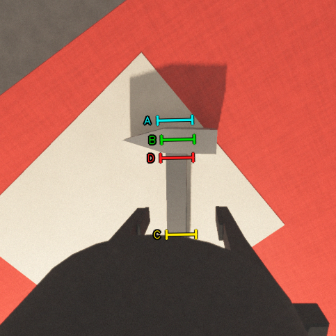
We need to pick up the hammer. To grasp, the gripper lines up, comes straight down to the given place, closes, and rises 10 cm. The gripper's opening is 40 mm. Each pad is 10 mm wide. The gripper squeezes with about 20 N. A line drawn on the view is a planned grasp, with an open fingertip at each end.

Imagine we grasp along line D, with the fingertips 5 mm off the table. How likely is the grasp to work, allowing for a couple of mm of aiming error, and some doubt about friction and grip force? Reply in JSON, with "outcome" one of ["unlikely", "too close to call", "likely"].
{"outcome": "likely"}
